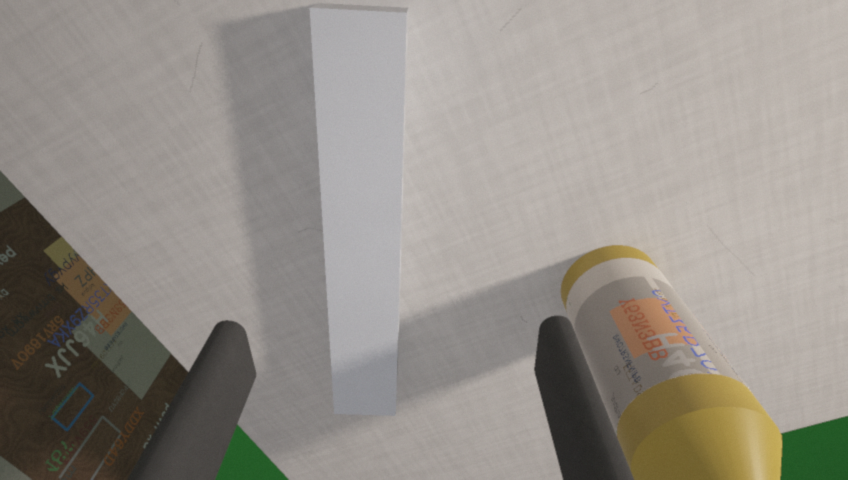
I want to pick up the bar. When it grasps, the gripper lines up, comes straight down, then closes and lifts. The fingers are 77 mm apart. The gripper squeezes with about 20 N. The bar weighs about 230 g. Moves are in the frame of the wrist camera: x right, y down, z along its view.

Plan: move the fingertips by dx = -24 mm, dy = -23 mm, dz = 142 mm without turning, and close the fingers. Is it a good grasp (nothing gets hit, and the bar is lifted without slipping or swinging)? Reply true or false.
true

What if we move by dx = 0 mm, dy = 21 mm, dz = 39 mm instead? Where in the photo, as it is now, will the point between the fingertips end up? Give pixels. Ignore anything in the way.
[400, 384]

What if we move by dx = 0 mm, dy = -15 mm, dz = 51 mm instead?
[402, 278]

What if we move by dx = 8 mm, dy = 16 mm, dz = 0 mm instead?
[422, 407]
